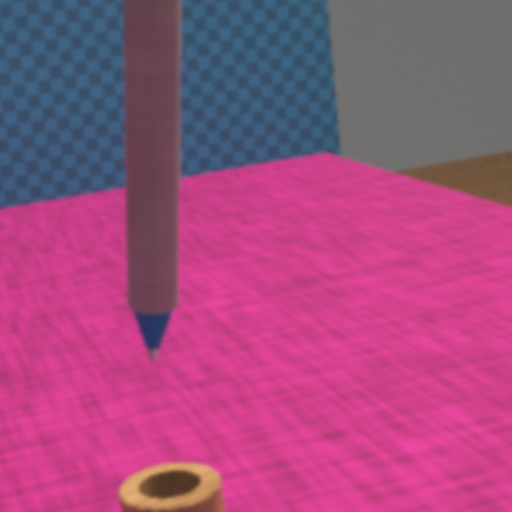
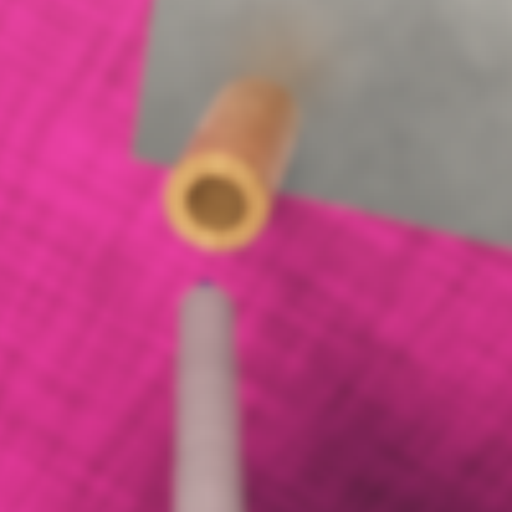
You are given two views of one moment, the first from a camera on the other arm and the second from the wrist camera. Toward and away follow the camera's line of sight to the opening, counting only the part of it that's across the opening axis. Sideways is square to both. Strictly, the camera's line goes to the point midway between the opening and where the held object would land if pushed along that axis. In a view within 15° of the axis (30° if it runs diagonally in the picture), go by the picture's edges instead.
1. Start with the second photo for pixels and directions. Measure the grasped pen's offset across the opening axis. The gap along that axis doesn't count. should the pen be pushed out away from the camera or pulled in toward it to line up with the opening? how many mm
pulled in toward the camera, 1 mm
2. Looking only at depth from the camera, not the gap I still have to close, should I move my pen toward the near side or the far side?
Toward the near side.
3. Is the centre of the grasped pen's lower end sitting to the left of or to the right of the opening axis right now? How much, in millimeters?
4 mm right
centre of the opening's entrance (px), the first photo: [169, 484]
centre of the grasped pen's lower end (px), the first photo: [152, 360]
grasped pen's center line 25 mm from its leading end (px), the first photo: [152, 228]
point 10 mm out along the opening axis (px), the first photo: [162, 434]
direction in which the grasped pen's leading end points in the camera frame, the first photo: [-0.01, 0.91, 0.42]
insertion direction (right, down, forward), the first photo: [0.12, 0.95, 0.28]
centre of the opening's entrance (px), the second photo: [215, 203]
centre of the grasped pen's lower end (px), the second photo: [206, 279]
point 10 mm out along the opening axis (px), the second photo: [205, 225]
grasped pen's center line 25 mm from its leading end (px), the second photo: [207, 353]
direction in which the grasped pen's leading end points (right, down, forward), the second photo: [-0.01, -0.59, 0.81]
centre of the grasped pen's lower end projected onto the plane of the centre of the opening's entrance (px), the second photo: [233, 217]
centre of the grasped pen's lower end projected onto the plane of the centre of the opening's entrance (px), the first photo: [171, 493]
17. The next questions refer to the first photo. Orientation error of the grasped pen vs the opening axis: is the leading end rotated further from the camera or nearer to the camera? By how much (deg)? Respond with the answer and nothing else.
9° further
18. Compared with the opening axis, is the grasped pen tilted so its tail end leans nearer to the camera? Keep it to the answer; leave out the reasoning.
yes
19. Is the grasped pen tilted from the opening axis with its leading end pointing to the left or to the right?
left
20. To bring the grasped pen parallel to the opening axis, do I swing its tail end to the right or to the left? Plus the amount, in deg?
7° left
